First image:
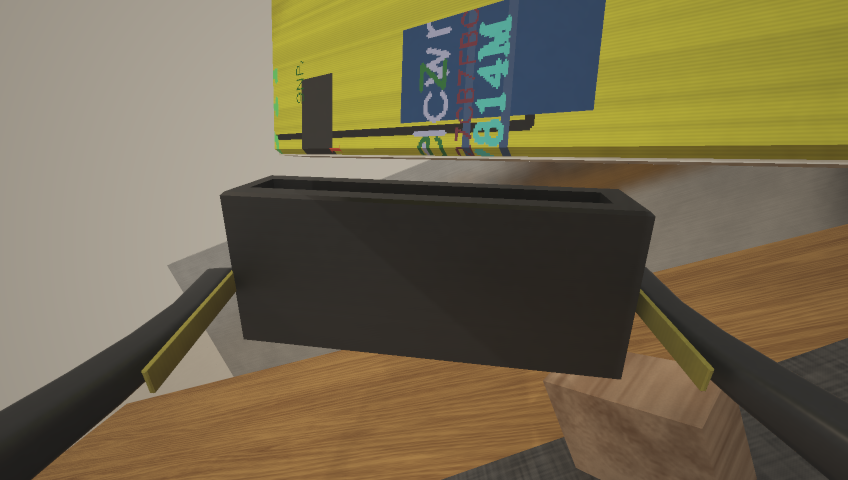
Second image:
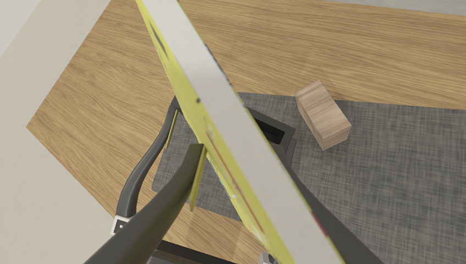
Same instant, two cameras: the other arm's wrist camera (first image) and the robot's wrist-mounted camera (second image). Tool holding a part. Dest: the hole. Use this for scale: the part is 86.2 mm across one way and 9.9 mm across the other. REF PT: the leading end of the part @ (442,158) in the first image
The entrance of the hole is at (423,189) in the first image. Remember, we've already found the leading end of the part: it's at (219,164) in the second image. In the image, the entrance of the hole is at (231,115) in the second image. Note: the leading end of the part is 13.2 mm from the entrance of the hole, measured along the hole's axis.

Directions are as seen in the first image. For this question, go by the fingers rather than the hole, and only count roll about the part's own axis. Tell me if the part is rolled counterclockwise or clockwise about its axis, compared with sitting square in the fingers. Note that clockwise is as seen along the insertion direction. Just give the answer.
counterclockwise

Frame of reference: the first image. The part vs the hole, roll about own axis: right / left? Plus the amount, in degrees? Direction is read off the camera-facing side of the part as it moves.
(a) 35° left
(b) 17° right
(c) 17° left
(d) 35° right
a

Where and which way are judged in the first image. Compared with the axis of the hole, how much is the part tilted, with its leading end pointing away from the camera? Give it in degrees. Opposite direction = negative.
-9

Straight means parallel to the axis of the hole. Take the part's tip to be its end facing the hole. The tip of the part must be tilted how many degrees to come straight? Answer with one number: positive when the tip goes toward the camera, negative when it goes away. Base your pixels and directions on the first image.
-9°

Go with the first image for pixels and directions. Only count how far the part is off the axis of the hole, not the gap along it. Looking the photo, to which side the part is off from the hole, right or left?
Right

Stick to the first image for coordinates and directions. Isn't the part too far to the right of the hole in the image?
Yes

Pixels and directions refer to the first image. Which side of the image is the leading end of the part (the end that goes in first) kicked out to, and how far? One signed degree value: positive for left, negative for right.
2°

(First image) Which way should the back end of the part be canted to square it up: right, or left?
It should be canted left.

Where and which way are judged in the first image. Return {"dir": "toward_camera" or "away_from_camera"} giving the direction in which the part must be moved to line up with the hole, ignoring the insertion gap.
{"dir": "away_from_camera"}

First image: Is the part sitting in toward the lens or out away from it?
in

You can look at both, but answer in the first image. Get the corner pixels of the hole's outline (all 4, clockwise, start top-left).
(249,187), (273,178), (600,192), (613,203)

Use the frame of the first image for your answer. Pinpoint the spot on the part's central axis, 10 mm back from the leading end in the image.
(446,88)

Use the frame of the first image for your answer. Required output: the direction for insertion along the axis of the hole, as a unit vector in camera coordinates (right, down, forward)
[-0.01, 0.94, 0.33]

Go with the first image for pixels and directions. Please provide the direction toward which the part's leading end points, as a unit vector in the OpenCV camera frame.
[-0.04, 0.98, 0.17]

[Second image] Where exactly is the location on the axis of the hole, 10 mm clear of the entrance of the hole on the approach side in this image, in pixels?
(230,112)

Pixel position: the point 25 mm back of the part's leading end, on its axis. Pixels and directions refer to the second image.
(219,159)

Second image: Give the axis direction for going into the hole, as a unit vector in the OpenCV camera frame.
[0.01, 0.13, 0.99]

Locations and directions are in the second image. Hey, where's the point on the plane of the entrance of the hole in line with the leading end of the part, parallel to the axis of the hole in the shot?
(220,164)

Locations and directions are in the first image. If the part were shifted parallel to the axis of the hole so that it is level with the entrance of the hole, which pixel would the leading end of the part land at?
(440,242)
